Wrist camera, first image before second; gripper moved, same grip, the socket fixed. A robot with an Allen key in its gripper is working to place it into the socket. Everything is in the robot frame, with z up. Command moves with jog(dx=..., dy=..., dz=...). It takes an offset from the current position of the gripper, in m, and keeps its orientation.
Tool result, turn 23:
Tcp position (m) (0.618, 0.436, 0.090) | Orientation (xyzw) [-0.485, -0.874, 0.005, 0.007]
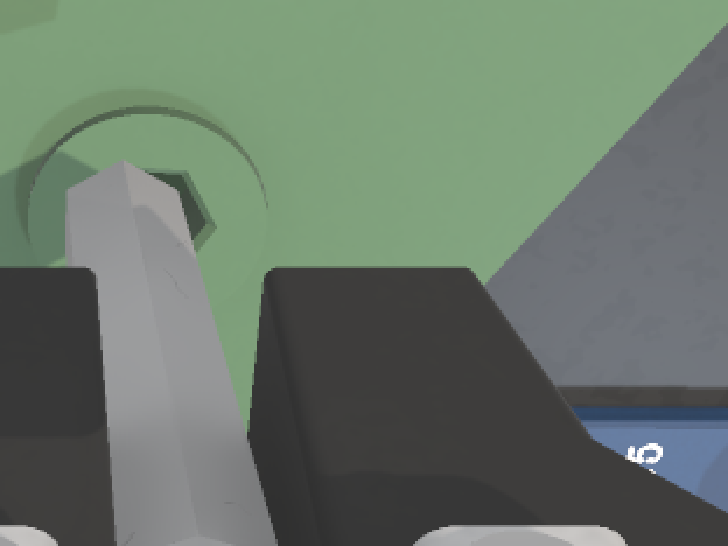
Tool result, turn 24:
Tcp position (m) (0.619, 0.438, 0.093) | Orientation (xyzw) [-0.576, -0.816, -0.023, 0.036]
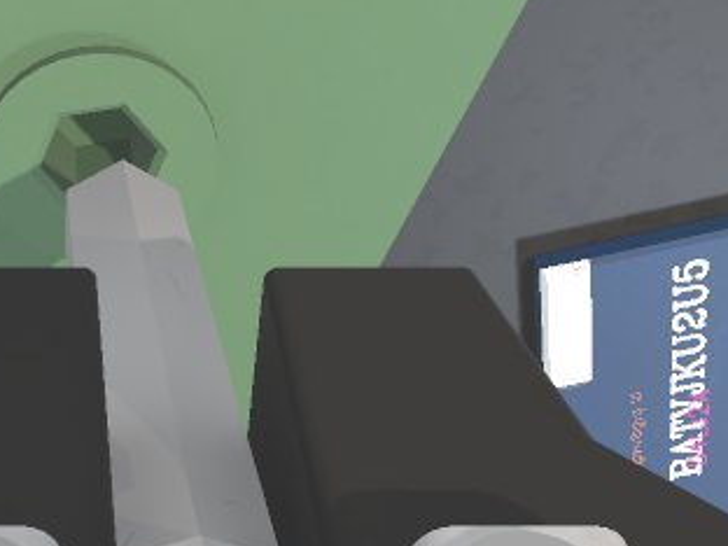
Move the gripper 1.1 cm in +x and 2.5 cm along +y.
jog(dx=0.011, dy=0.025, dz=0.000)
